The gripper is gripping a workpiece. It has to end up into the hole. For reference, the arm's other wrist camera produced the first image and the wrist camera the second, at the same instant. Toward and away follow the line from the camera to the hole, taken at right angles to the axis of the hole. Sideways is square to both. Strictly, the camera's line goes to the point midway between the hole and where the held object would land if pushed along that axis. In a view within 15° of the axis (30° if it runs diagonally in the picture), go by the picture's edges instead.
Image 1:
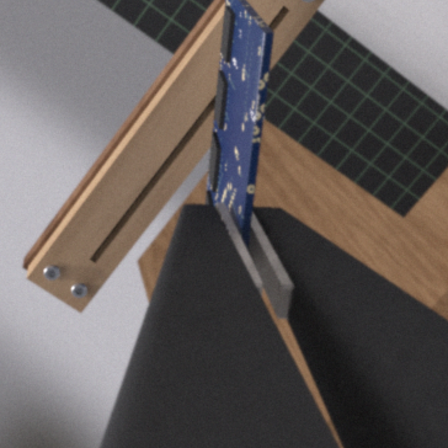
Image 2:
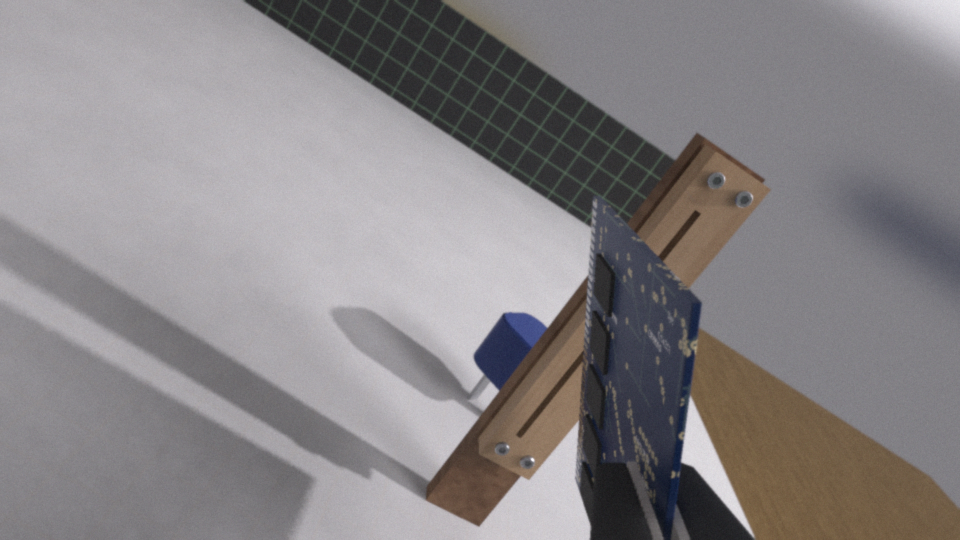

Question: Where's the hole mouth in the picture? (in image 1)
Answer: (185, 140)

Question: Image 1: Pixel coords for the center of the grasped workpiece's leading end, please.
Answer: (213, 155)

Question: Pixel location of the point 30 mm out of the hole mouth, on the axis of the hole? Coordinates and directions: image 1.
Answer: (200, 177)

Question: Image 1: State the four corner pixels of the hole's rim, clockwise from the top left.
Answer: (279, 10), (286, 15), (98, 259), (92, 255)

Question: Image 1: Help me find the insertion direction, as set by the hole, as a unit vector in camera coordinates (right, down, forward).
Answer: [0.00, -0.31, 0.95]

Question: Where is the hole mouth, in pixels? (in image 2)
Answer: (601, 332)

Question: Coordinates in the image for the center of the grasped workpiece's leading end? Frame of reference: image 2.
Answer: (586, 348)

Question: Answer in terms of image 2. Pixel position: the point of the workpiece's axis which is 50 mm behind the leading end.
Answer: (646, 473)

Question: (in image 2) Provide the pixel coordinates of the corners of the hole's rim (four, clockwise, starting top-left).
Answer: (691, 214), (697, 218), (523, 435), (517, 431)

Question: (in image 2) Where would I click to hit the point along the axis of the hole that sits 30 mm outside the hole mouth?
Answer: (625, 394)

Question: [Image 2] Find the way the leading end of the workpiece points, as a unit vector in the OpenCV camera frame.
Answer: [-0.07, -0.36, 0.93]

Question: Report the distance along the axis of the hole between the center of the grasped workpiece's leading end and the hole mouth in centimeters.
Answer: 1.0 cm

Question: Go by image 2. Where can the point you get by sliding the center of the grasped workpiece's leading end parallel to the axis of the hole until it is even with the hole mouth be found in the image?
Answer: (580, 330)

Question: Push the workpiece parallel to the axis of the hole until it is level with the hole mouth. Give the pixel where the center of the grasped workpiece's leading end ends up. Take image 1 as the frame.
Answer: (207, 144)

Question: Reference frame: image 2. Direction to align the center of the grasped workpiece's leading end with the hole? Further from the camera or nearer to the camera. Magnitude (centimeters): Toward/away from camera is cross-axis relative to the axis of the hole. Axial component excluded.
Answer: Further, 0.3 cm

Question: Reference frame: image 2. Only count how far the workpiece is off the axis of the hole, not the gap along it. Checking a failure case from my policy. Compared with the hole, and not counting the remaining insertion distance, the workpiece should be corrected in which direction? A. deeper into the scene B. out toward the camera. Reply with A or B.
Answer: A

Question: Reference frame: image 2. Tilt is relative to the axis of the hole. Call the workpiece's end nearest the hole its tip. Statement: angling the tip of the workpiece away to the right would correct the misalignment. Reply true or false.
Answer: true

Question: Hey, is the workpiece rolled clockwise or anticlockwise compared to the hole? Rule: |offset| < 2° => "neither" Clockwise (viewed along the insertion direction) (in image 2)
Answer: Anticlockwise

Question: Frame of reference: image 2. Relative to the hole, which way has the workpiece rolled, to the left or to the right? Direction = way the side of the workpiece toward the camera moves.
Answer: Left

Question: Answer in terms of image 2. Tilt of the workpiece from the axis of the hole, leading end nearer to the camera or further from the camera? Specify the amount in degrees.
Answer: 0°
